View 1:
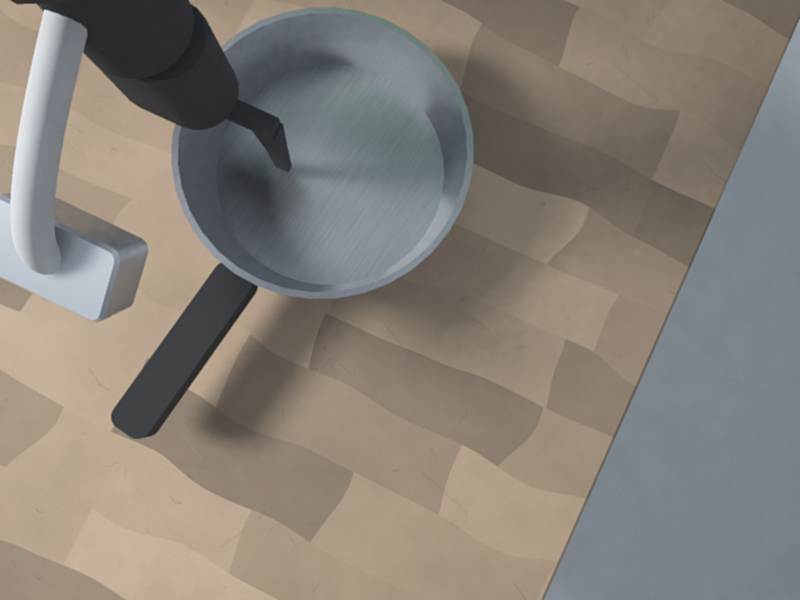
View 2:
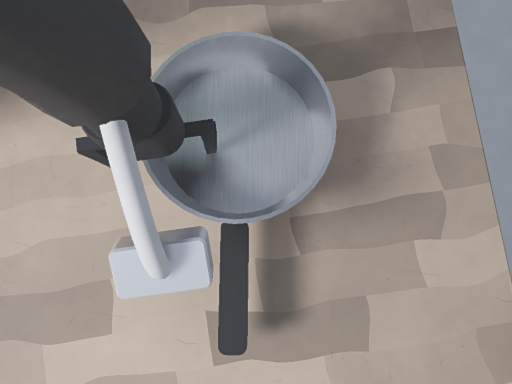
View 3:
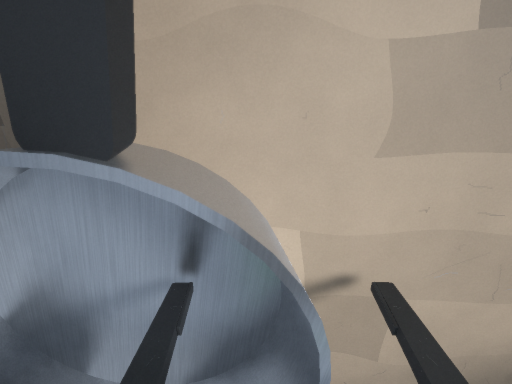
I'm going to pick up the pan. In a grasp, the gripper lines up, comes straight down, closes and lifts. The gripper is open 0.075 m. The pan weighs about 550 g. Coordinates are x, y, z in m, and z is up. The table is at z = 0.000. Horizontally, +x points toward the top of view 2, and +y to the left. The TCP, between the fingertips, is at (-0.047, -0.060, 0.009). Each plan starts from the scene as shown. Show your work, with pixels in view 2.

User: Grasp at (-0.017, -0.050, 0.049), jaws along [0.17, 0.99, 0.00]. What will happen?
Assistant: Open fingertips: (96, 101) and (188, 116)
Their height above the table: 0.049 m
Way in: clear.
Between the pads: nothing. They close 0.006 m short of it.
Answer: The fingers miss it, and close on air.

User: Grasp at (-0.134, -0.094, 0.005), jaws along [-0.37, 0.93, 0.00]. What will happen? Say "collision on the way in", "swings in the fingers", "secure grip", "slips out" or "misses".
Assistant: Open fingertips: (159, 276) and (243, 242)
Their height above the table: 0.005 m
Way in: a finger hits the pan at (244, 241).
Answer: collision on the way in
